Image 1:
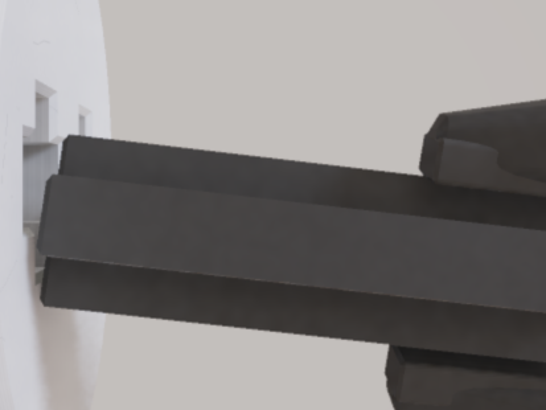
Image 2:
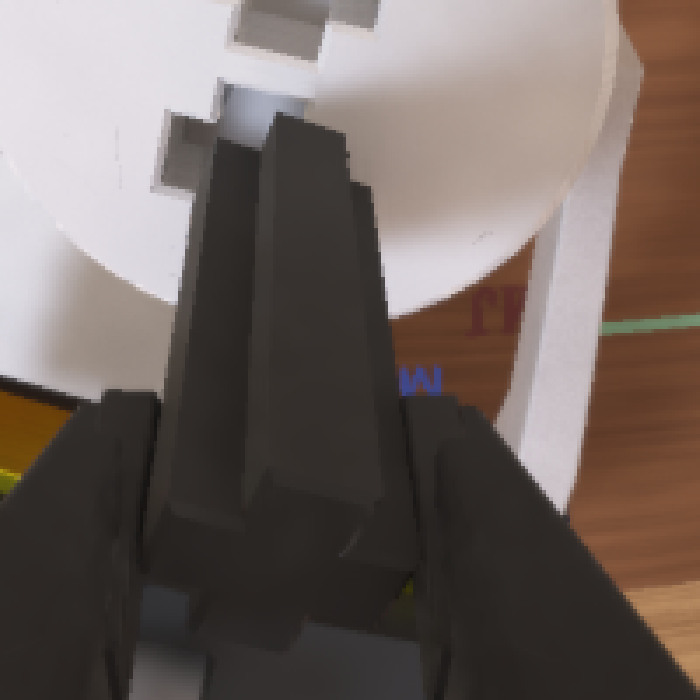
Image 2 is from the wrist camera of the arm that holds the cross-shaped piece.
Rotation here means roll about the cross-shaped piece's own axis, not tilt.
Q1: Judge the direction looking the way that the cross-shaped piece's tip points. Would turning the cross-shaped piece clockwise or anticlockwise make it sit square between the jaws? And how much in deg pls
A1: Anticlockwise, 19°
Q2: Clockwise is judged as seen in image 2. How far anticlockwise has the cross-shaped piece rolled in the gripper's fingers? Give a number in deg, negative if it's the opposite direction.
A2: -19
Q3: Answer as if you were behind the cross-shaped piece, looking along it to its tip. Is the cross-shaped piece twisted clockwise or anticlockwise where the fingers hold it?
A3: Clockwise
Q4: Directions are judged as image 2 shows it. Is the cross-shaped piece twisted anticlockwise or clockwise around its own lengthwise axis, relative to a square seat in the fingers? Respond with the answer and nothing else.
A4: Clockwise
